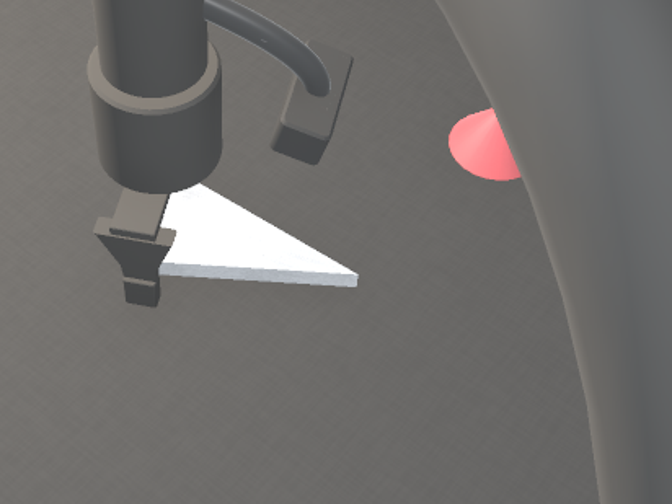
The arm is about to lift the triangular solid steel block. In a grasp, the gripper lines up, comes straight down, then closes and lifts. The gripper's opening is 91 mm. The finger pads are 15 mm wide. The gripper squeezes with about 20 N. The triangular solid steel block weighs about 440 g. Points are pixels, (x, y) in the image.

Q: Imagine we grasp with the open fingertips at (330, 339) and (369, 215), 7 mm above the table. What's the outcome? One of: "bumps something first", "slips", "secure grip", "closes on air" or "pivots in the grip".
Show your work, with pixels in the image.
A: Way in: clear.
The fingers overlap it by 5 mm from their tips.
Width at the pads: 6 mm
Once gripped, the pads press on it about 15° from head-on.
Weight: about 440 g
Center of mass: (216, 239), 79 mm horizontally from the middle of where it's gripped
That's more twist than the pads can resist.
Answer: pivots in the grip
